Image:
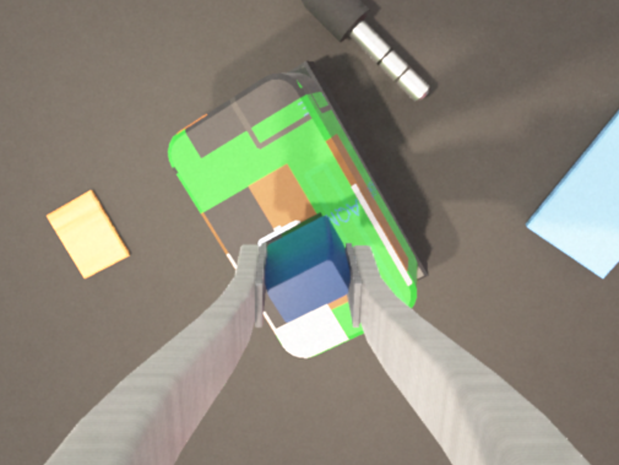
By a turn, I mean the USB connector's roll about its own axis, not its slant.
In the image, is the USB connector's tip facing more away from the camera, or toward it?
Away
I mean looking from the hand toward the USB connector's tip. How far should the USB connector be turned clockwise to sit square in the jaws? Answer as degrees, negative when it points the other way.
29.6
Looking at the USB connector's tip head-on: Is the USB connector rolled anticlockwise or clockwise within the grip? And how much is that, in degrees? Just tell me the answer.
Clockwise, 29.6°
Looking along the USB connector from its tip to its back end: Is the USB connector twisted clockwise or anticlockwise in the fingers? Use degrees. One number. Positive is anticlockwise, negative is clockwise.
-29.6
